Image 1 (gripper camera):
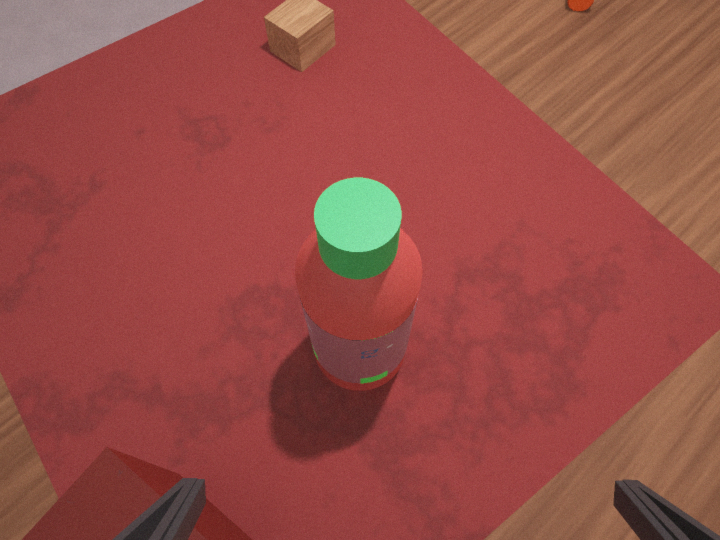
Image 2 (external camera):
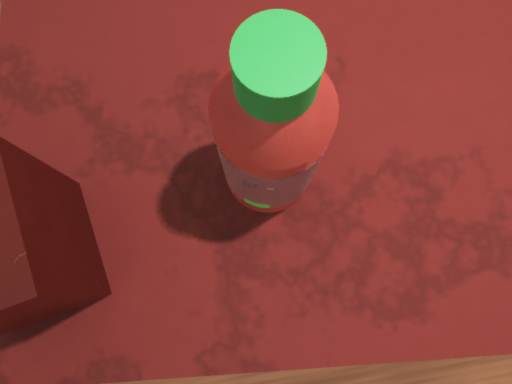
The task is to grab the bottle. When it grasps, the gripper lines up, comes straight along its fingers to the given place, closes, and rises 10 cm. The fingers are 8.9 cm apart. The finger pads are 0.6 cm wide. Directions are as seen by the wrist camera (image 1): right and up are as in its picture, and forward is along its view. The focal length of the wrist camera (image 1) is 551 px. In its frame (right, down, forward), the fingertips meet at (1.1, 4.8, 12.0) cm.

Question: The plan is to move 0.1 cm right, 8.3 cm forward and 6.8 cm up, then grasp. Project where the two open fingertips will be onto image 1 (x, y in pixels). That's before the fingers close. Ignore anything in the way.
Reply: (272, 216) and (513, 217)

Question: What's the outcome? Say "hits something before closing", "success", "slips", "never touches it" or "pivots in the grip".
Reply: success
